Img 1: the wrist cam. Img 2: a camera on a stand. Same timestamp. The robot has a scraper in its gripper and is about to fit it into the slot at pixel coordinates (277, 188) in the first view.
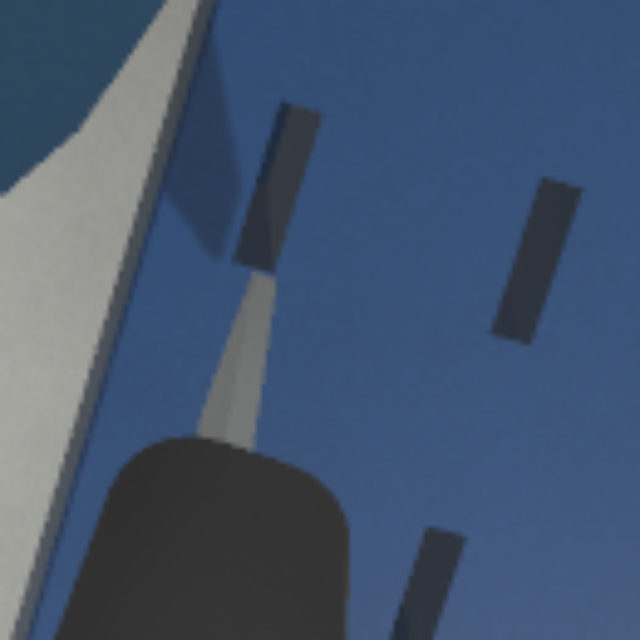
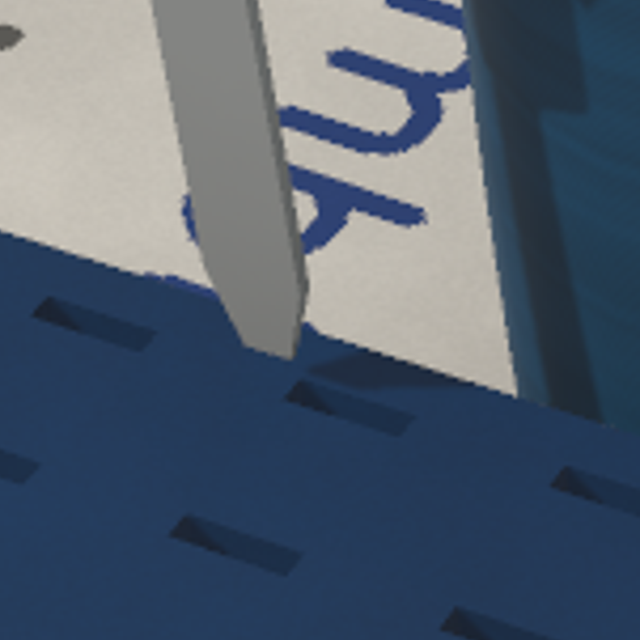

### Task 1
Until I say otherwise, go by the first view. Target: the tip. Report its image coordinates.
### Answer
(246, 305)
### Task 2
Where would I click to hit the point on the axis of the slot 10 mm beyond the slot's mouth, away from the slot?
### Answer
(280, 223)
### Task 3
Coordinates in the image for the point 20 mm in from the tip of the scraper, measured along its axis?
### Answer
(226, 416)
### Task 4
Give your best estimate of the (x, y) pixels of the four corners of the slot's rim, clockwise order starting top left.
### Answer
(280, 100), (323, 113), (273, 273), (231, 262)
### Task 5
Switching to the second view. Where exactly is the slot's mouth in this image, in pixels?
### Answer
(349, 407)
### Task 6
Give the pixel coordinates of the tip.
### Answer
(270, 350)
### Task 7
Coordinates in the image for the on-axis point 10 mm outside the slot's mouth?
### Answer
(337, 321)
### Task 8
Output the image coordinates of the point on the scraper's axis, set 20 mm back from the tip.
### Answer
(234, 163)
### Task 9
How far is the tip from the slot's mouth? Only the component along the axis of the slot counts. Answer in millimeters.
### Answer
3.9 mm
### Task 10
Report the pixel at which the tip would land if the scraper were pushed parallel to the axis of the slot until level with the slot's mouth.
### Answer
(275, 383)
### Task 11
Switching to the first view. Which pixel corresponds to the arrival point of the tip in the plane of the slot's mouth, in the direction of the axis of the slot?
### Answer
(246, 290)
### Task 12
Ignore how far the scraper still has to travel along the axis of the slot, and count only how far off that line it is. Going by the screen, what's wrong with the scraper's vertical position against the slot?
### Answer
It's low
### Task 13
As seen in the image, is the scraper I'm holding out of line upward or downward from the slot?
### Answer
downward
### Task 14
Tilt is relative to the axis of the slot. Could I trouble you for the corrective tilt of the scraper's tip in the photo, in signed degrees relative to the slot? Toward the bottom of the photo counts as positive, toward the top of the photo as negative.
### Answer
+3°
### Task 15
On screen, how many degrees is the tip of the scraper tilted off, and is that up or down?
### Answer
3°, up
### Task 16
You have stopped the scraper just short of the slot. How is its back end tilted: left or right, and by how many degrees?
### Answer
Left, 4°
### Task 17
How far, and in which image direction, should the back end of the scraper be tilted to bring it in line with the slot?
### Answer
4° to the right
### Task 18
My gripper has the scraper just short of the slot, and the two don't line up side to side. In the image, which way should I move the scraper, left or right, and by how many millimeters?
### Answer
Right, 2.2 mm
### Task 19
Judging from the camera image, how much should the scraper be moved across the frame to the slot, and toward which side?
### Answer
2.2 mm toward the right
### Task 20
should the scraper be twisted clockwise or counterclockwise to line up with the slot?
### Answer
counterclockwise
